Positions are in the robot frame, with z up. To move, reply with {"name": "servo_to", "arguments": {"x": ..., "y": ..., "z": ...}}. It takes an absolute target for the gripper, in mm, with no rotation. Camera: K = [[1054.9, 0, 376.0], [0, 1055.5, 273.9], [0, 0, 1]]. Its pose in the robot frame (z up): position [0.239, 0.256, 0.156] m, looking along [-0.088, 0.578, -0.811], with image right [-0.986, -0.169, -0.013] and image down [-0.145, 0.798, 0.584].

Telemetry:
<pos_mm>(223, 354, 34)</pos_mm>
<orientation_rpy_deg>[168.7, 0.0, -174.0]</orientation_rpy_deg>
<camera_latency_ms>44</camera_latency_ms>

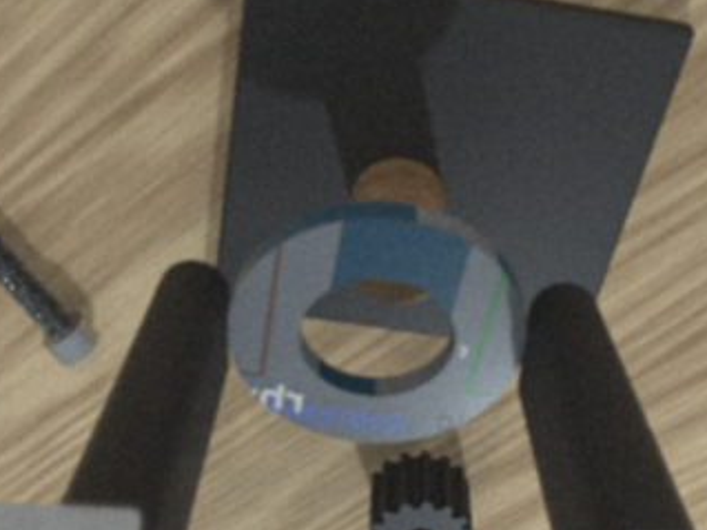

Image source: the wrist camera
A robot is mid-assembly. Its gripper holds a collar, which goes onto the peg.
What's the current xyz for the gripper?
(223, 354, 34)
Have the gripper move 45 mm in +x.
{"name": "servo_to", "arguments": {"x": 268, "y": 354, "z": 34}}
